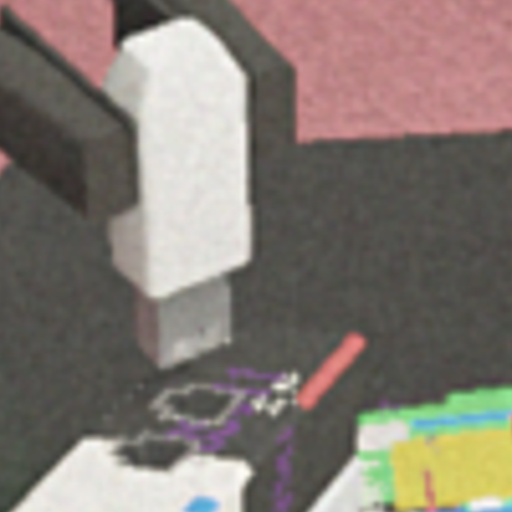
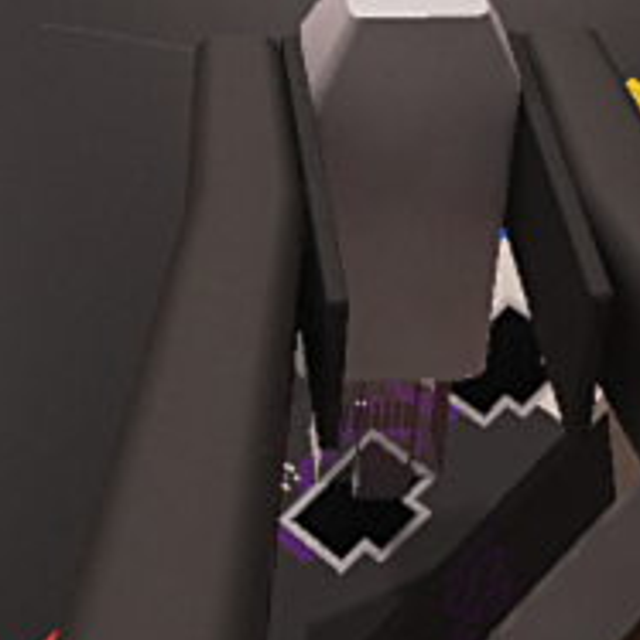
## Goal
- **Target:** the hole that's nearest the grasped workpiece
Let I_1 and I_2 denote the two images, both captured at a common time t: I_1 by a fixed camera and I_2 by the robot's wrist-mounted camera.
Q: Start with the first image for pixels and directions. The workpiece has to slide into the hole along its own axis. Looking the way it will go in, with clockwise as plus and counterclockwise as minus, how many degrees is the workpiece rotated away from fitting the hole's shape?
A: +39°
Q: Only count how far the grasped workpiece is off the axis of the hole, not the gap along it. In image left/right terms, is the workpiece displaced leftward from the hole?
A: Yes
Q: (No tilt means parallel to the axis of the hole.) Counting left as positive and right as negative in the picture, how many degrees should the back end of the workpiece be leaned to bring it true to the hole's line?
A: -4°
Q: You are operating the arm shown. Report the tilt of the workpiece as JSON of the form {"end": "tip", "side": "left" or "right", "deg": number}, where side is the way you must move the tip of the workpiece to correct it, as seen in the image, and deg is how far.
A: {"end": "tip", "side": "left", "deg": 4}
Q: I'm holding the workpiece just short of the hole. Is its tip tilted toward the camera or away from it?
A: Away from the camera.
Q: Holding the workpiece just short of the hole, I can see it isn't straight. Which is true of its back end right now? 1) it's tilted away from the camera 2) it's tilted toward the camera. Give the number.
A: 2
